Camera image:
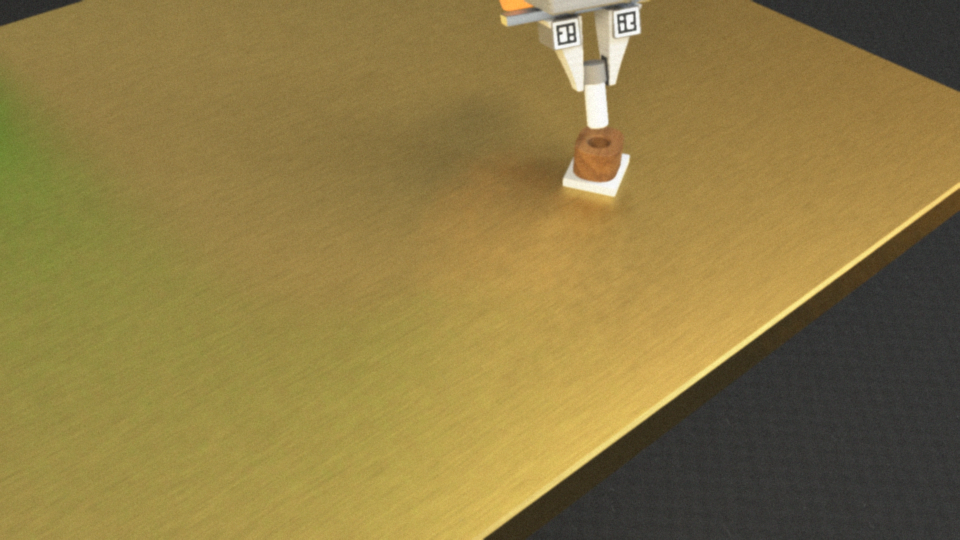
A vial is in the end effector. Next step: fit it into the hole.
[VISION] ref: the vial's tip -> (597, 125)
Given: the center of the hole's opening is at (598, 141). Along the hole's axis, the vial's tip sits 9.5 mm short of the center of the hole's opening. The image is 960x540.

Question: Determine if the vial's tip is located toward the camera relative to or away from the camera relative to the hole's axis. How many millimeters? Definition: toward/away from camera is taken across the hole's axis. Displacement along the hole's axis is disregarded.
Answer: away, 2.8 mm
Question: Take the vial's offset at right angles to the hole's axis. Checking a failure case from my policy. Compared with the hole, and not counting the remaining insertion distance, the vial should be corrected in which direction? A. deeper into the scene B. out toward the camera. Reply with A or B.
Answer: B
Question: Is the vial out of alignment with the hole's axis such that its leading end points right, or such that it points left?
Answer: right
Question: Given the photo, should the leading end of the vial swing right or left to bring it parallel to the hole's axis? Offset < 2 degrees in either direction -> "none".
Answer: left
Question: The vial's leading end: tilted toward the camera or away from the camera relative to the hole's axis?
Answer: toward
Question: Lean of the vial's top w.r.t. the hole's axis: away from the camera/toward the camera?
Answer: away
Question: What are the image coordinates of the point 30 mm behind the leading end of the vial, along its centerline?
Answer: (593, 78)
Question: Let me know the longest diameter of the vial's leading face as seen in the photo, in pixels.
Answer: 18 px
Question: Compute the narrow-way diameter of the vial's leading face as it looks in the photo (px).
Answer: 5 px
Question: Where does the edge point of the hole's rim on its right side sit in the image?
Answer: (609, 142)
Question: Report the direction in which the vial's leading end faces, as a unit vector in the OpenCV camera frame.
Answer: [0.13, 0.90, 0.41]
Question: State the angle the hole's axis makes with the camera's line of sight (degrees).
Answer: 57 degrees
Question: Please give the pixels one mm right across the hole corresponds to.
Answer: 1.6
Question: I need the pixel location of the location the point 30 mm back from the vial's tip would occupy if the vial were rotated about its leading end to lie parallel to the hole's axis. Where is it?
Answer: (602, 83)
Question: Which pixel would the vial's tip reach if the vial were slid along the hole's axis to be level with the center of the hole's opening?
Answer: (596, 138)
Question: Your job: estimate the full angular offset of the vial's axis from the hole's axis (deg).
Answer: 18 degrees
